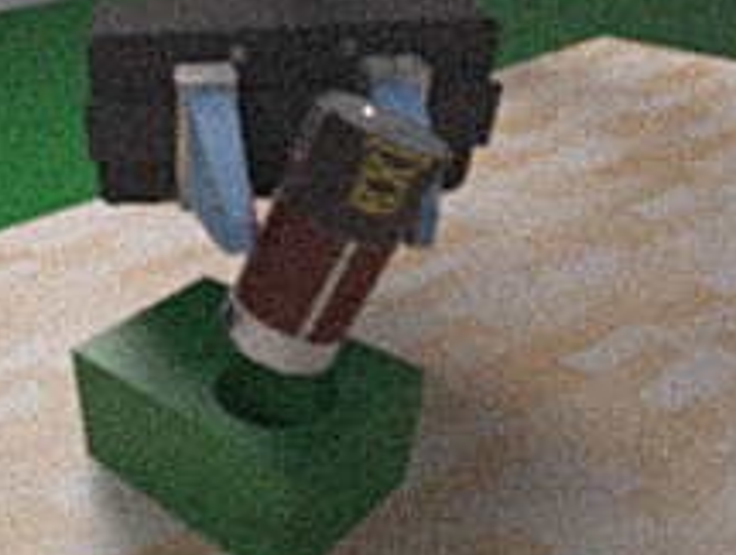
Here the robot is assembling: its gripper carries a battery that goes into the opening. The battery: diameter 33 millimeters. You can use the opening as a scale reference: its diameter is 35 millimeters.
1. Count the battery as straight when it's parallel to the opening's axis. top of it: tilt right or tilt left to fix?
left
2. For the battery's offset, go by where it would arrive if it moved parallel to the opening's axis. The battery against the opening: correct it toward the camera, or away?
toward the camera
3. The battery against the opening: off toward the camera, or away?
away
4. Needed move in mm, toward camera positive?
4.3 mm
